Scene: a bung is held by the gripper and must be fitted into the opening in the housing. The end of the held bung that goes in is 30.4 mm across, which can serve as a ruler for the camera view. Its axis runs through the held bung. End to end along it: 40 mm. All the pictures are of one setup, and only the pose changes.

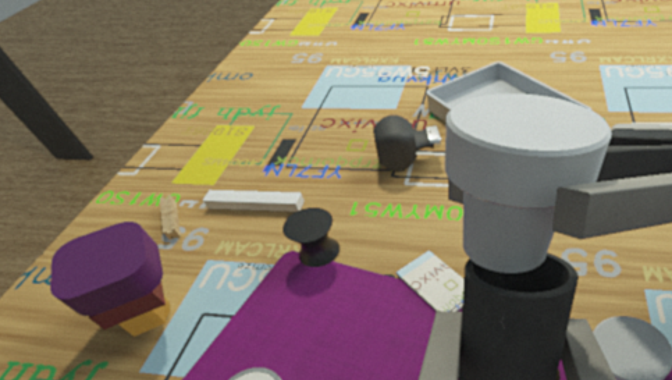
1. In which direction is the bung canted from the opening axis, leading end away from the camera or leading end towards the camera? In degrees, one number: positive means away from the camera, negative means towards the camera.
11

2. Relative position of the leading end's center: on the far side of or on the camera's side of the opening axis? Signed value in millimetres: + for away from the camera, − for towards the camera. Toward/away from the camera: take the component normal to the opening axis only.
5.1

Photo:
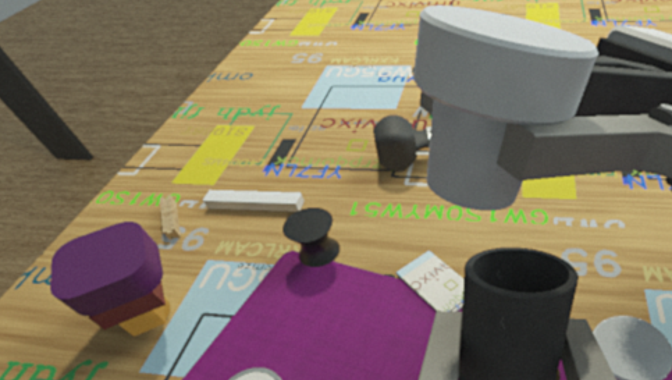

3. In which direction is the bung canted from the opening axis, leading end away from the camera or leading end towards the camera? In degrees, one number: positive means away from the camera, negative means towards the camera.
9

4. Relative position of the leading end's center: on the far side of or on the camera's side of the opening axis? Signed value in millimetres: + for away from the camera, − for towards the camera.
2.4

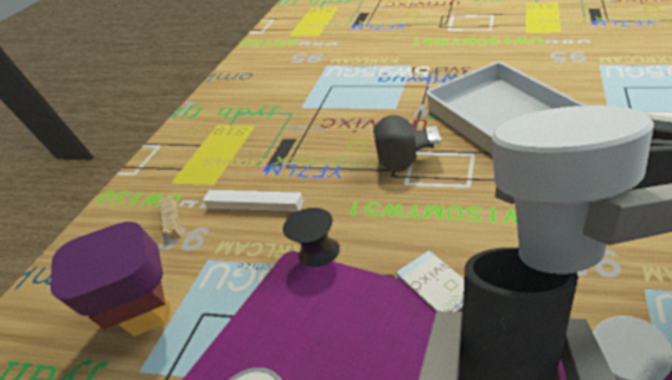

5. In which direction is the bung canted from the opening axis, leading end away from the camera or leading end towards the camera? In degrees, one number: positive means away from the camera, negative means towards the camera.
7

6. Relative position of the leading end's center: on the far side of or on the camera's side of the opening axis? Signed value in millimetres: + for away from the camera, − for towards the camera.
12.4

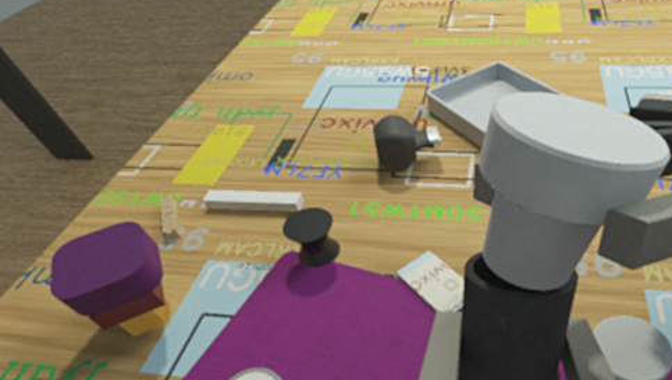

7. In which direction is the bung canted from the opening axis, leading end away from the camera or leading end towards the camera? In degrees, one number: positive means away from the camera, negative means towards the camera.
10

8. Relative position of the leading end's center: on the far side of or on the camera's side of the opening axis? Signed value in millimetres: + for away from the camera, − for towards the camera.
-5.3

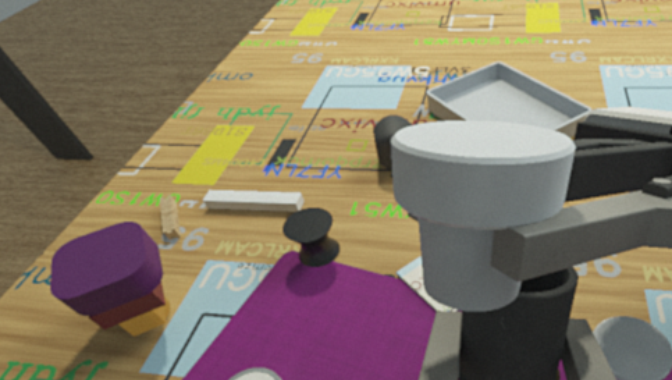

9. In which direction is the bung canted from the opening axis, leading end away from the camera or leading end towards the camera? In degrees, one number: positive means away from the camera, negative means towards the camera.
2

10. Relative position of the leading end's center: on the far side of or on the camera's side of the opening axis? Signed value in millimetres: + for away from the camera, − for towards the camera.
-17.5

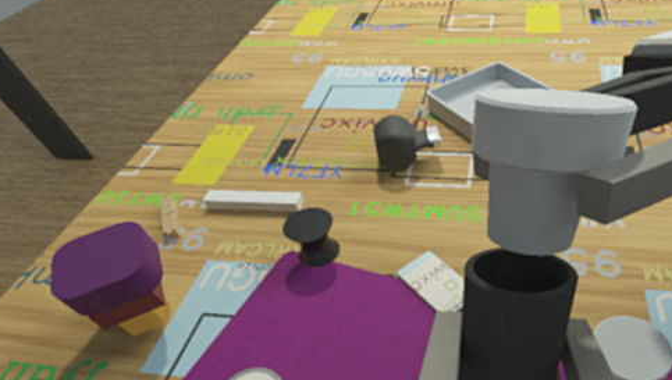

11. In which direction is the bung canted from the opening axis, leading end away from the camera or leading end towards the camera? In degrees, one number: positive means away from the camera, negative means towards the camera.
1

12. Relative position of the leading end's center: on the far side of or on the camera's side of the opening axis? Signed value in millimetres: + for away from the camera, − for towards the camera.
7.2

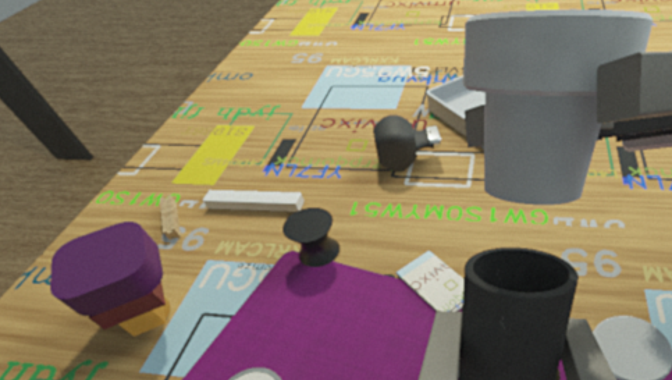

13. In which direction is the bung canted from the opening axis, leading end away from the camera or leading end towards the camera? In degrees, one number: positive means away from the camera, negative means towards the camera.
0

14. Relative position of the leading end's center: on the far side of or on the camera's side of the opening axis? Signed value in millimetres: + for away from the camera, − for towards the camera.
-0.2

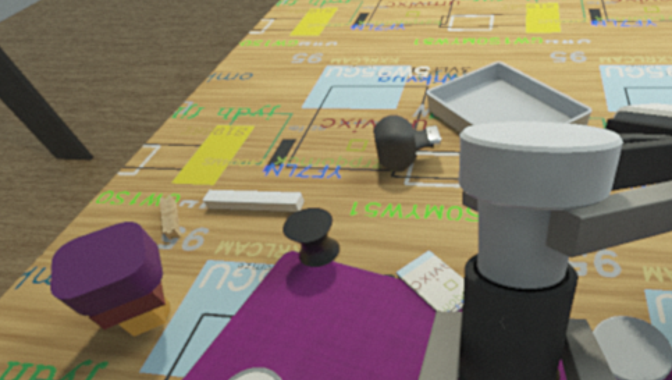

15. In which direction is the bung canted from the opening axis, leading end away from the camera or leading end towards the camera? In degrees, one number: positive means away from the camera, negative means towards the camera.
0

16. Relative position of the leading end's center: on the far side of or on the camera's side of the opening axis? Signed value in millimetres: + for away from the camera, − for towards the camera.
0.0
